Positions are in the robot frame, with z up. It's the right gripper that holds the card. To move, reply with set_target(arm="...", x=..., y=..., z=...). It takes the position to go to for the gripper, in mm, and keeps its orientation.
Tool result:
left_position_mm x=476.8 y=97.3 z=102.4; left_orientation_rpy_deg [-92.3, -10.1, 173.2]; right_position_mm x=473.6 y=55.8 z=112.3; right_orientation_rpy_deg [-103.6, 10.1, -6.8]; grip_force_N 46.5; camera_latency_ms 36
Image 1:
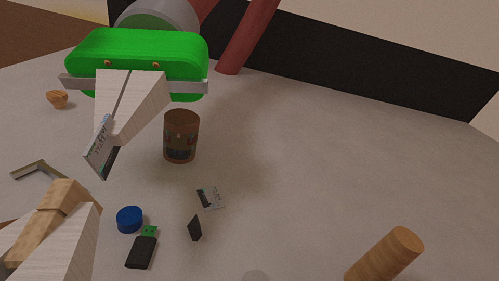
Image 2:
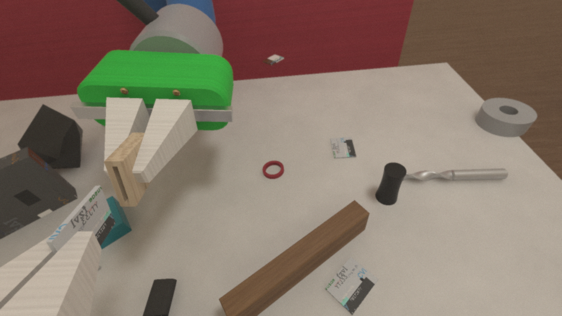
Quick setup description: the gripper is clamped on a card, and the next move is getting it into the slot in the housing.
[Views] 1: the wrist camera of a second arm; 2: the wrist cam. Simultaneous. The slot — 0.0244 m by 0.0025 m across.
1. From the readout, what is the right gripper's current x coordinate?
473.6 mm
